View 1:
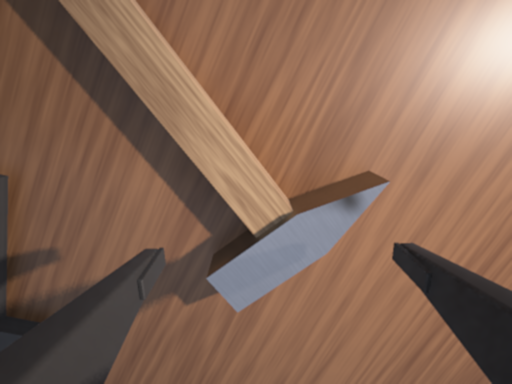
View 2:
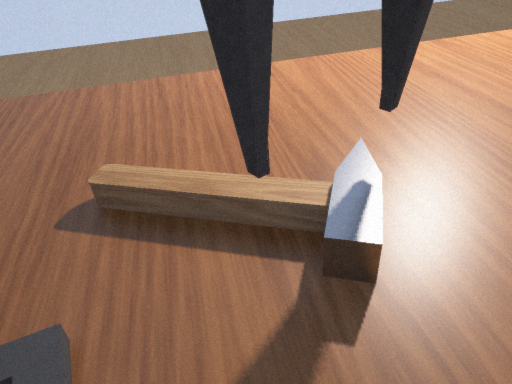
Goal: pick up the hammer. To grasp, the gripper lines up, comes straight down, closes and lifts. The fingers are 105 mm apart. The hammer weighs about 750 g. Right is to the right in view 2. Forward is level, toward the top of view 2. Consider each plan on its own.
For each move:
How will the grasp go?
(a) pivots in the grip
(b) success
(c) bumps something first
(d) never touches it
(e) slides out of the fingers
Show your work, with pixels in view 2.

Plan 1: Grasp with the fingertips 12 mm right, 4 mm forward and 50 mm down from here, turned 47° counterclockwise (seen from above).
Open fingertips: [355, 253] and [336, 160]
Their height above the table: 13 mm
Way in: a finger hits the hammer at [365, 232].
Answer: c

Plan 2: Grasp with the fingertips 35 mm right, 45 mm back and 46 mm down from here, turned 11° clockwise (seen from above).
Open fingertips: [326, 279] and [463, 211]
Their height above the table: 17 mm
Way in: clear.
The fingers overlap it by 13 mm from their tips.
They meet a corner or a slope.
That's too steep for friction to hold.
Answer: e
